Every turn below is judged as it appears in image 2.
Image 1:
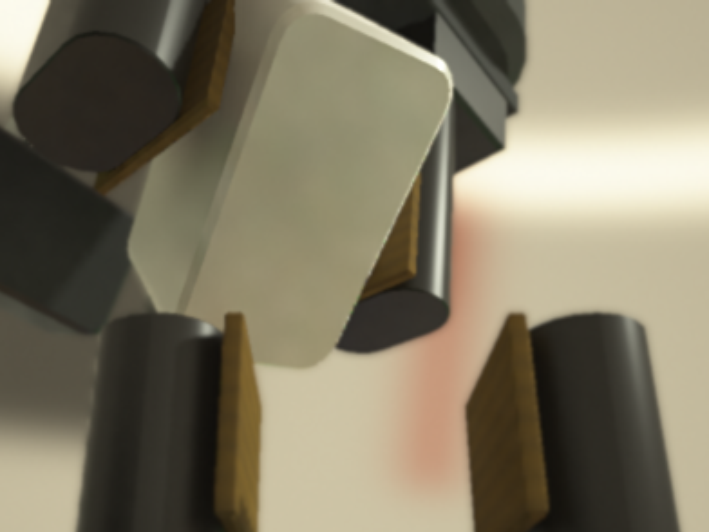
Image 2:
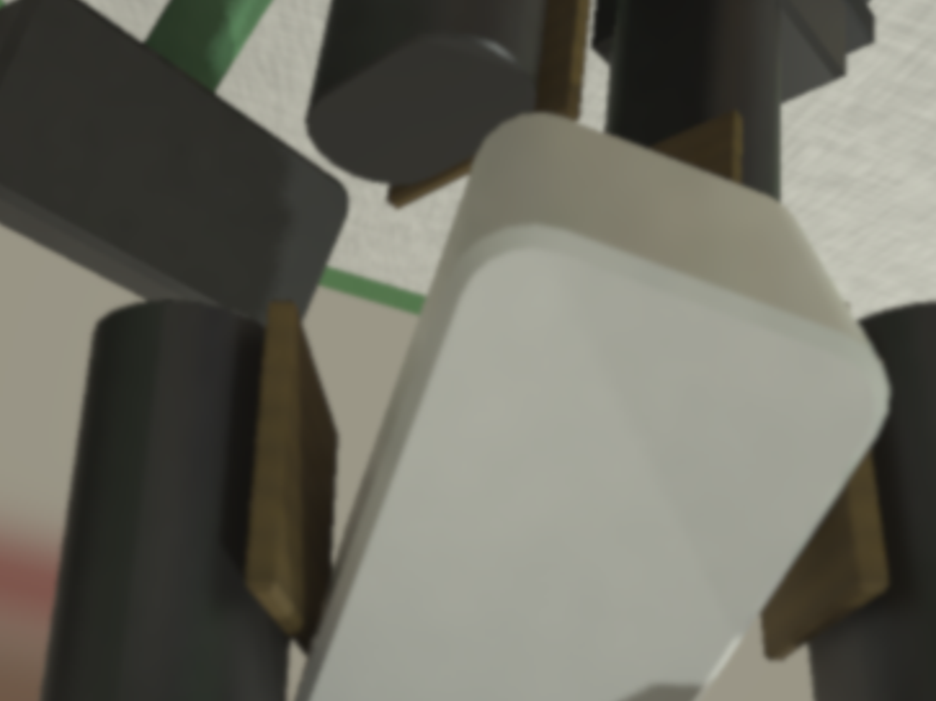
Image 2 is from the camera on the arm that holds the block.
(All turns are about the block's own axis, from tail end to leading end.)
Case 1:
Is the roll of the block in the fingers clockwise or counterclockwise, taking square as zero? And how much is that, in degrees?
19.7° clockwise
